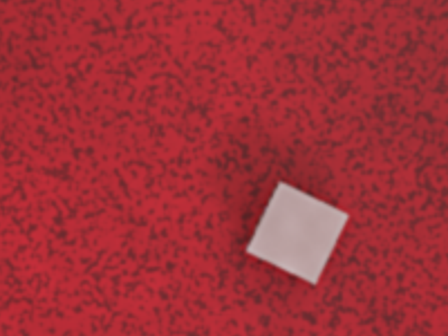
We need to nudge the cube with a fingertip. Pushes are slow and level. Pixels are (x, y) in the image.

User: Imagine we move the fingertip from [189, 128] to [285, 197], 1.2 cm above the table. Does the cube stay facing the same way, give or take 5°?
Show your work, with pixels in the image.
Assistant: In the image, it goes mostly right.
The center of mass is at [295, 232].
The push's line passes above the center of mass.
Pushing right, above the center of mass, turns it clockwise.
Answer: No.
